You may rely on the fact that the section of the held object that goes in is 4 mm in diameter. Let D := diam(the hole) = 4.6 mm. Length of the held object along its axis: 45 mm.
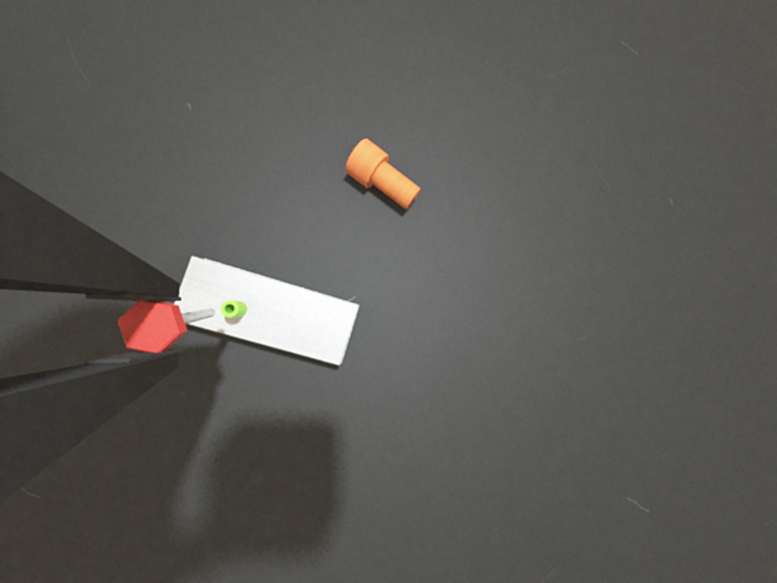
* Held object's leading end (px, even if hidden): (210, 312)
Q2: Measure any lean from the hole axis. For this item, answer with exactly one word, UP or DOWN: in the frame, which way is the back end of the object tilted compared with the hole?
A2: DOWN
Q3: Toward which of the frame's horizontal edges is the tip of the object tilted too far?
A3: Toward the top edge
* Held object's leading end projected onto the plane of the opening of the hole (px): (226, 312)
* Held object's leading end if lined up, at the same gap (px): (213, 308)
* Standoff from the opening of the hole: 1.72 cm
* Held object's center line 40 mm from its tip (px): (157, 325)
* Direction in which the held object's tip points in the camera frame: [-0.18, -0.03, 0.98]
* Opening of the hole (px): (229, 308)
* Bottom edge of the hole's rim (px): (228, 313)
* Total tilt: 5.7°
